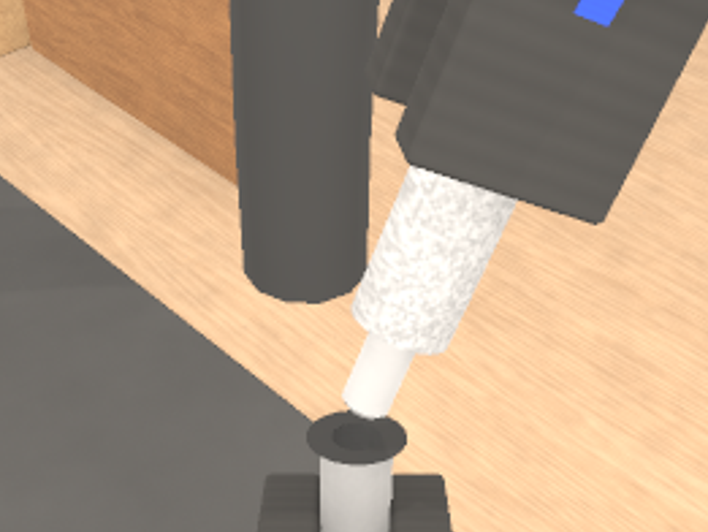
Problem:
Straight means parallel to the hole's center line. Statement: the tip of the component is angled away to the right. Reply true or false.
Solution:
false

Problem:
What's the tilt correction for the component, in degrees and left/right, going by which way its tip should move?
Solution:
20° right
